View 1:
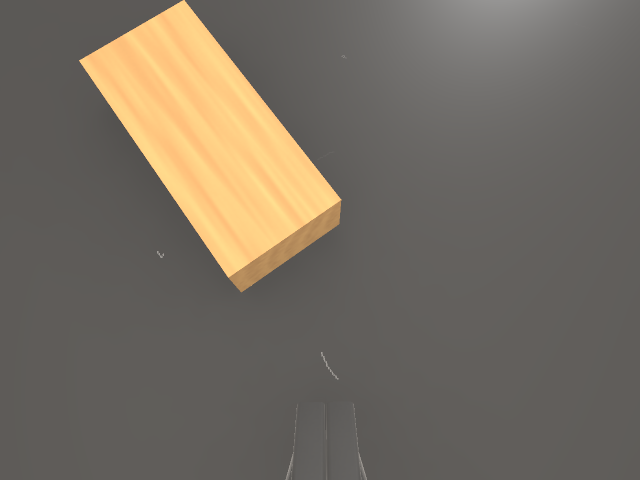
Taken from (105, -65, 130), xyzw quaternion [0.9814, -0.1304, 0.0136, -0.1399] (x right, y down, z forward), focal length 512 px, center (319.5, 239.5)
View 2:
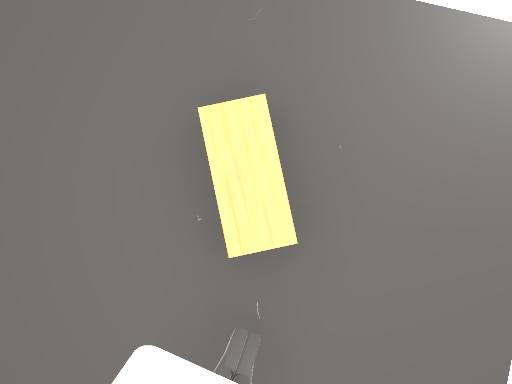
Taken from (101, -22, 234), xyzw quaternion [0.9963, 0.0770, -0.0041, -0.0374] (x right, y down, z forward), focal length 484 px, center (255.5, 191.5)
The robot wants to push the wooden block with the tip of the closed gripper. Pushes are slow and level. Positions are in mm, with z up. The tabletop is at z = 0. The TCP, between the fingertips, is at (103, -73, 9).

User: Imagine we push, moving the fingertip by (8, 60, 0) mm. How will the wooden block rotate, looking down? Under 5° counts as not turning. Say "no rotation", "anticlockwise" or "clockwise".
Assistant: anticlockwise

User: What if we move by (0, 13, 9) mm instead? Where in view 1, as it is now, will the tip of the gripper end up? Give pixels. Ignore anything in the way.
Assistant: (309, 365)
